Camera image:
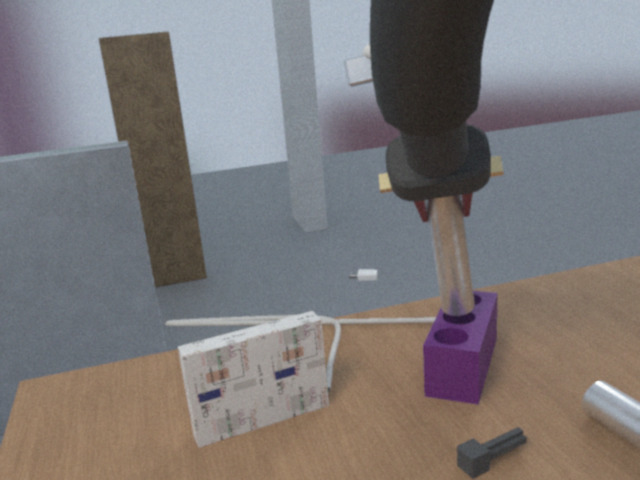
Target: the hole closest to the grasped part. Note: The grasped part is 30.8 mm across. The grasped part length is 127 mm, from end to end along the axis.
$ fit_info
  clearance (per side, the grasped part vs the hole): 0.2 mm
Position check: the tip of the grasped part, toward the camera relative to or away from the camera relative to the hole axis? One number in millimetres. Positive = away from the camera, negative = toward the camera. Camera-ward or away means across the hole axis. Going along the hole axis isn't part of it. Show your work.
Lower end at (458, 307), hole at (458, 316)
Gap along the axis ≈ 10.2 mm
Pushed straight in, it lands at (458, 317)
Its miss has a component of 0.5 px toward the camera
Scale that way ≈ 0.49 px/mm
Offset = 0.5 / 0.49 = 1.0 mm
=> -1.0

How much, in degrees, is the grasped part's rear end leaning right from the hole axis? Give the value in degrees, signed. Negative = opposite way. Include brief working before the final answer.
Lower end at (458, 307)
50 mm back along its center line: (452, 263)
If it were straight, that would be at (458, 258)
The difference has a component of 5.9 px left
At about 1.12 px/mm, that's 5.9 / 1.12 = 5.3 mm
Its rear end leans asin(5.3 / 50) = 6° that way, so its lower end points right
=> -6

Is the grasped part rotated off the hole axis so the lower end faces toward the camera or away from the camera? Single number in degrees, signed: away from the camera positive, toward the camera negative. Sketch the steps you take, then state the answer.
If it were straight, the grasped part would be seen about 63° from end-on
It's seen about 55° from end-on
Its rear end leans 63 - 55 = 8° toward the camera, so its lower end points away from the camera
=> 8

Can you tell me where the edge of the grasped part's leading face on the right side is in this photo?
(472, 306)

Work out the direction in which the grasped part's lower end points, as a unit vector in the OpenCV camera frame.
[0.21, 0.86, 0.46]

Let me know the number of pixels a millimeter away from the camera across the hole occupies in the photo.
0.5

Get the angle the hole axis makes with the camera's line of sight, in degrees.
62°

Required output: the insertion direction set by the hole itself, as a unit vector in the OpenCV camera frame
[0.08, 0.93, 0.35]
